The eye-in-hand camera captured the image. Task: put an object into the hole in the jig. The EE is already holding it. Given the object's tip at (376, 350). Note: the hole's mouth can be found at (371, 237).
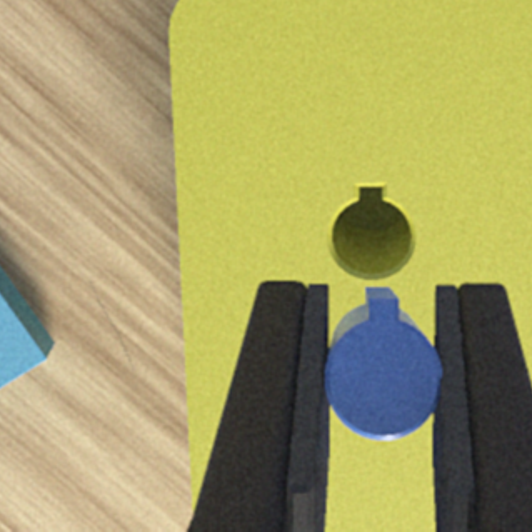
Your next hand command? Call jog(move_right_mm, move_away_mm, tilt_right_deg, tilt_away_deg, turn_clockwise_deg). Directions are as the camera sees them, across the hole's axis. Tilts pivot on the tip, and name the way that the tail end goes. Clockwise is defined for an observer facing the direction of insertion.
jog(-1.0, 0.8, -1, 21, -2)
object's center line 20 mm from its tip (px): (380, 367)
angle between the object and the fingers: 29 degrees
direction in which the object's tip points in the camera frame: [-0.01, 0.21, 0.98]
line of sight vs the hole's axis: 21 degrees
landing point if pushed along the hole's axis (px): (379, 232)
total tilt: 22 degrees
